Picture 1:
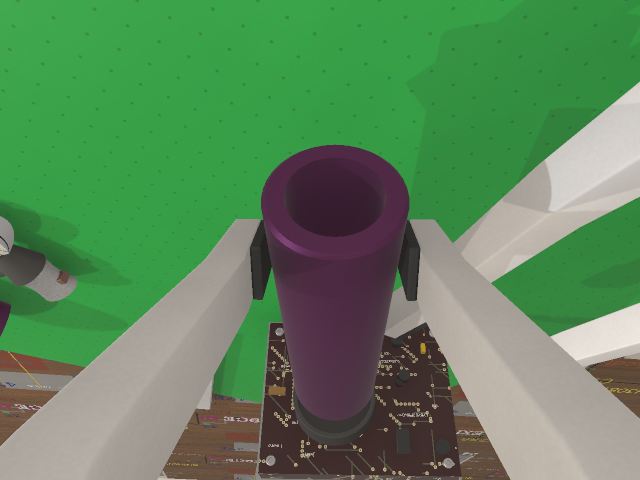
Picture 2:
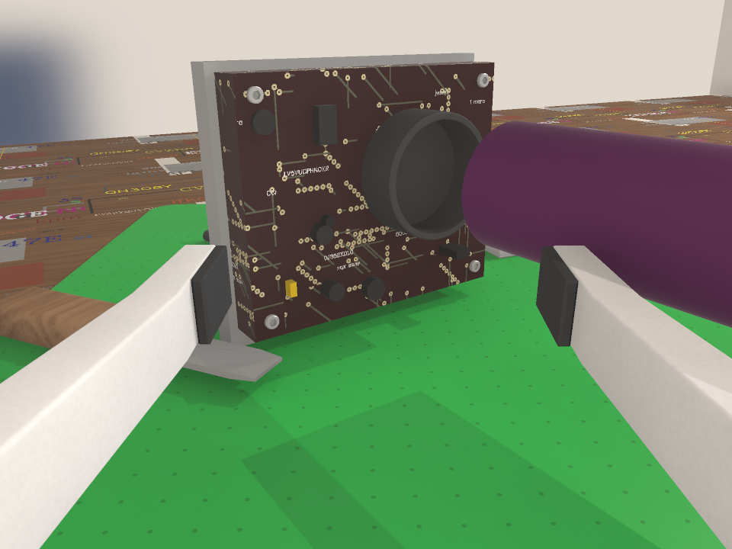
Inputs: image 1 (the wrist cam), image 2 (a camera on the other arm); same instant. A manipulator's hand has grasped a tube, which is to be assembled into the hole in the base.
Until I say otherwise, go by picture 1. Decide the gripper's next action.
Move the tube 2 mm farther from the camera. Then push it straight in.
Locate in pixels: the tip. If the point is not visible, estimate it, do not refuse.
[334, 379]
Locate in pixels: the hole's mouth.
[334, 395]
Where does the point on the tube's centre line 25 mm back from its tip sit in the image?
[334, 357]
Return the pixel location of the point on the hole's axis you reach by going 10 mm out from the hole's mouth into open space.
[334, 387]
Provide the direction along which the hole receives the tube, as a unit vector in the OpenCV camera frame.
[0.02, 0.57, 0.82]
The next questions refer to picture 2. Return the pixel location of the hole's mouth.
[441, 178]
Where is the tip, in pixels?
[508, 185]
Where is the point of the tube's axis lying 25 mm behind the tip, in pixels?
[587, 203]
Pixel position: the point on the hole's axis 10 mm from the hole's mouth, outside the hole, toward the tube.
[464, 183]
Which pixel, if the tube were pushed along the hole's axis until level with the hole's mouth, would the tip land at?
[441, 170]
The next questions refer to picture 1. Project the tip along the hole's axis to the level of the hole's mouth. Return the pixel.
[334, 399]
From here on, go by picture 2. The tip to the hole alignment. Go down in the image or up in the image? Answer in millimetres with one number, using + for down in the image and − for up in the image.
2
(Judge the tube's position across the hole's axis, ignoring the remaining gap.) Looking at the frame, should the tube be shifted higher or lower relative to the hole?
Lower
